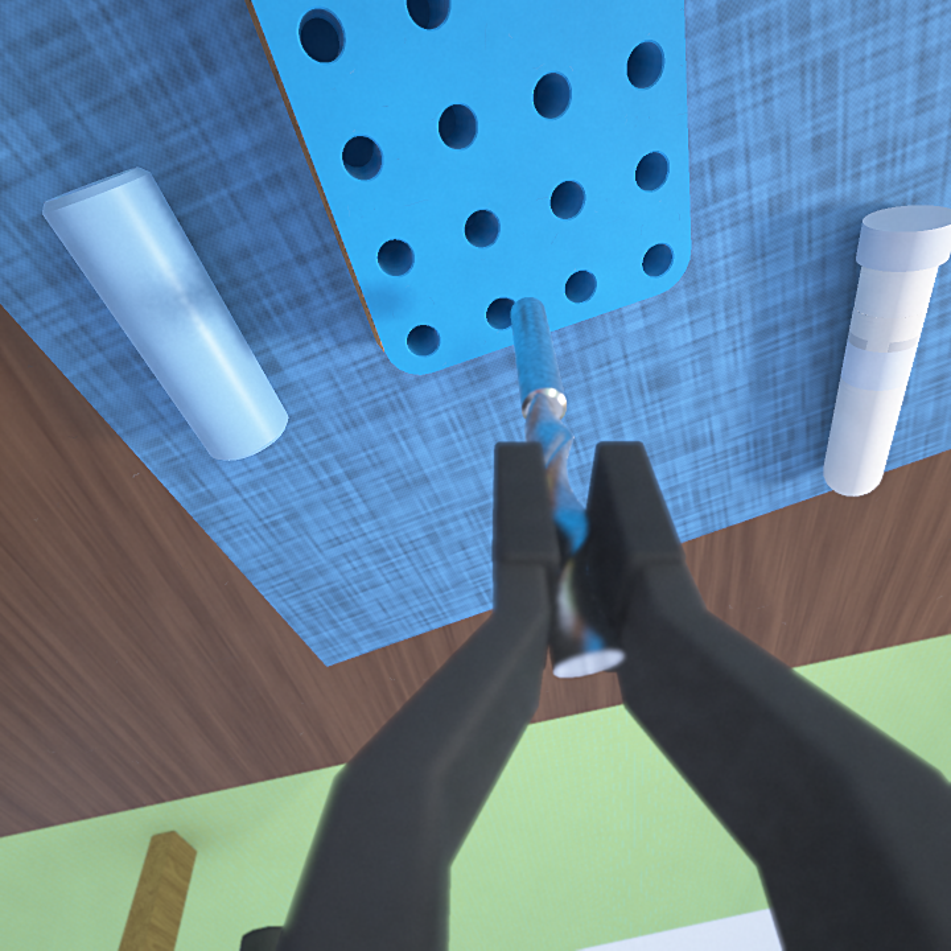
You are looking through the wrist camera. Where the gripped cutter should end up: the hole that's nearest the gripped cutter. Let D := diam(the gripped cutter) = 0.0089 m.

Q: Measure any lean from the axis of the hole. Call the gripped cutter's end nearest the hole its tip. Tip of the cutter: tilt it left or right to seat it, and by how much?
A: Left by 13°
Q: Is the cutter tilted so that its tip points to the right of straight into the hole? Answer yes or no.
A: yes
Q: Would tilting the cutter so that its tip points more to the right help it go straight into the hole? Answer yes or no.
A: no
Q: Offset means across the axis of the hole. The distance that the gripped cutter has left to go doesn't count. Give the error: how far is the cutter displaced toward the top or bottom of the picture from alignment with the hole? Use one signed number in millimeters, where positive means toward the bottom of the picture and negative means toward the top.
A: -6.8 mm
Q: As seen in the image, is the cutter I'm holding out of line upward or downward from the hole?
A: upward
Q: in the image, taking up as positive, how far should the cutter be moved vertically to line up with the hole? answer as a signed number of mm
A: -6.8 mm
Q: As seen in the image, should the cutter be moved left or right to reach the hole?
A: Left
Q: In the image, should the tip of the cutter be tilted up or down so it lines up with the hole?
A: down
